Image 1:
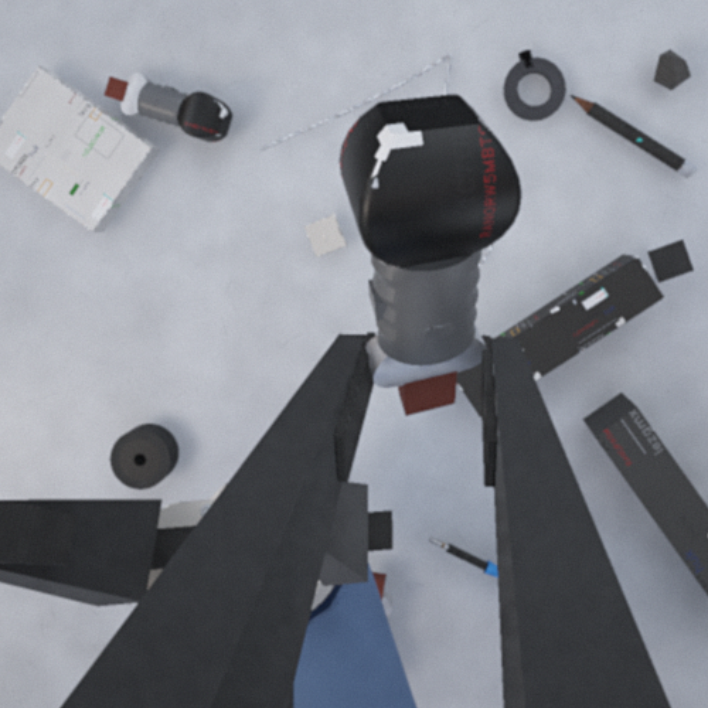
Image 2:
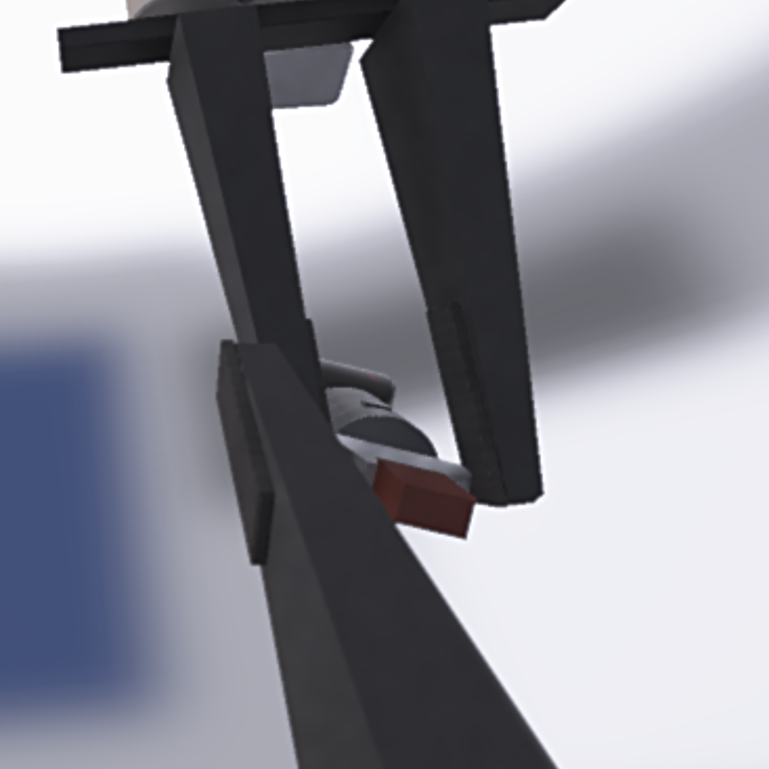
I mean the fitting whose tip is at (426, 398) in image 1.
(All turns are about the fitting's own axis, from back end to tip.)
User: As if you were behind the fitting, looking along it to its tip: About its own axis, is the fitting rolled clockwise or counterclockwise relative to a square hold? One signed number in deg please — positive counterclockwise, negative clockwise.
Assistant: 20
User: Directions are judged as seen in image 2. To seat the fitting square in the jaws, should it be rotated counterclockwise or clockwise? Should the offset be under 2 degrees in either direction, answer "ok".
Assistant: counterclockwise
